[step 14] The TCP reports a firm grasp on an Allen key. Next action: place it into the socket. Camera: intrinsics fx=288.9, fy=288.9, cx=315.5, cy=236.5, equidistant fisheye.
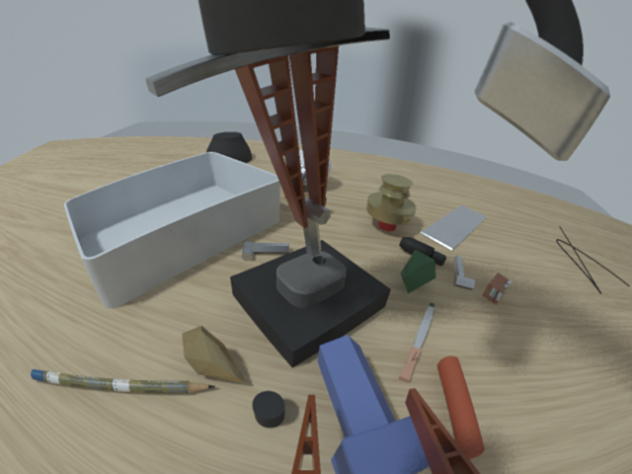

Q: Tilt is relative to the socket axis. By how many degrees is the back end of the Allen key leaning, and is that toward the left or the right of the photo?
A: 8°, toward the left.
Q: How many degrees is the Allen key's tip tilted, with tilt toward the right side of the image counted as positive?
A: 8°
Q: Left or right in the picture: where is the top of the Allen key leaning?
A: Left
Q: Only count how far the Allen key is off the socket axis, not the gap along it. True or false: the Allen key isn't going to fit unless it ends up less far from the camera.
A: False
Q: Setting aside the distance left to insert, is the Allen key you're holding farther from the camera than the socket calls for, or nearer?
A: Nearer
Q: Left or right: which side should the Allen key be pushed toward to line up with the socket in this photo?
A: right
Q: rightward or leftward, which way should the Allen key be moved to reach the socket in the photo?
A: rightward
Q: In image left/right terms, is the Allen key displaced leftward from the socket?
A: Yes
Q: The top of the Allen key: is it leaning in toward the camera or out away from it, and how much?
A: In toward the camera, 13 degrees
